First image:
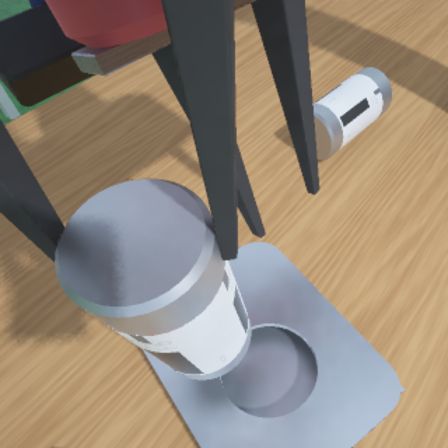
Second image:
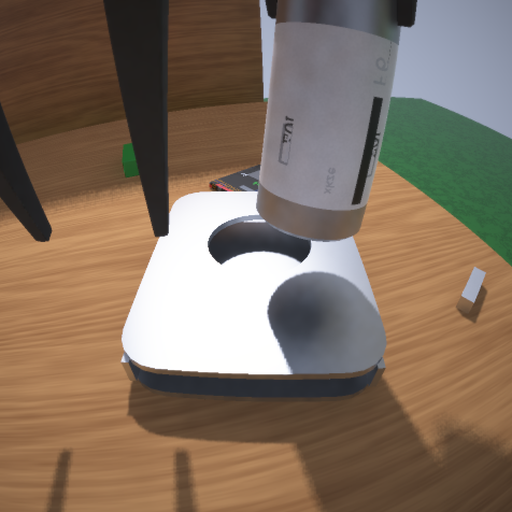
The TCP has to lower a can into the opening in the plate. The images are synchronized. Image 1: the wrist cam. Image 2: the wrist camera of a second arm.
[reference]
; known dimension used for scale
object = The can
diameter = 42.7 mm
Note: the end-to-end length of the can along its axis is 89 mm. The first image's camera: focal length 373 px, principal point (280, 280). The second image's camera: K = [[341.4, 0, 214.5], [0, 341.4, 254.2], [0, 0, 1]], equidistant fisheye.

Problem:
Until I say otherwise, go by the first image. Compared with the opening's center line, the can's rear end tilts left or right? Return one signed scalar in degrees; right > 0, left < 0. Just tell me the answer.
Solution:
-5

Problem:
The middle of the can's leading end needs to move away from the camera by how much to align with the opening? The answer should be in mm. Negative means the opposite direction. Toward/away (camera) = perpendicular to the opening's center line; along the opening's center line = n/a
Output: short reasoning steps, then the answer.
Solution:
The first image: lower end at (207, 335), opening at (268, 367)
The second image: lower end at (308, 217), opening at (259, 241)
Let g be the gap along the axis, d the offset away from the first image's camera, and s the offset to the right in the first image
s ≈ -26.1 mm
In the first image it looks 17.3 mm out along the axis: 0.35 g + 0.92 d + 0.17 s = 17.3
In the second image it looks 9.7 mm out along the axis: 0.82 g - 0.53 d + 0.21 s = 9.7
Solving: g = 27.1 mm, d = 13.3 mm
So: -13.3

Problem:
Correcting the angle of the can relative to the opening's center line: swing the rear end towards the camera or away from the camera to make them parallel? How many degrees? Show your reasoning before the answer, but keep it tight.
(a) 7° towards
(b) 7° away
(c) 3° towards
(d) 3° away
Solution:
Lower end at (207, 335)
50 mm back along its center line: (176, 294)
If it were straight, that would be at (184, 276)
The difference has a component of 14.9 px towards the camera
At about 2.28 px/mm, that's 14.9 / 2.28 = 6.5 mm
Its rear end leans asin(6.5 / 50) = 7° that way, so its lower end points away from the camera
So: b
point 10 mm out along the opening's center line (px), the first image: (268, 360)
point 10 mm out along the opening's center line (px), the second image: (259, 224)
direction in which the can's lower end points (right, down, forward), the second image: [-0.06, 0.84, 0.54]
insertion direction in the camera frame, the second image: [0.07, 0.80, 0.60]
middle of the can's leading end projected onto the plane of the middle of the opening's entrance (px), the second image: (302, 269)
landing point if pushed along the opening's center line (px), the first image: (215, 356)
